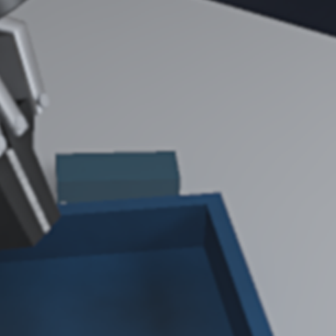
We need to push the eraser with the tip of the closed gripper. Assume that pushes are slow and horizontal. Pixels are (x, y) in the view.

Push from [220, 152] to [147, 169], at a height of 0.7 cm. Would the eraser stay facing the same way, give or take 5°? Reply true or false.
true
